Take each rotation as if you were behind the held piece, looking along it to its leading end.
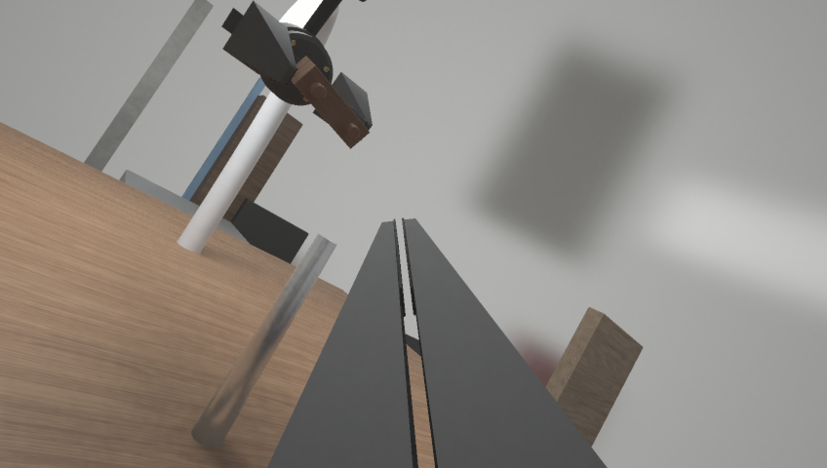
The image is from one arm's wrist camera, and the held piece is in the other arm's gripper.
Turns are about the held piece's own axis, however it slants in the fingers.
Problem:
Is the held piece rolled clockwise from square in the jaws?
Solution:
No
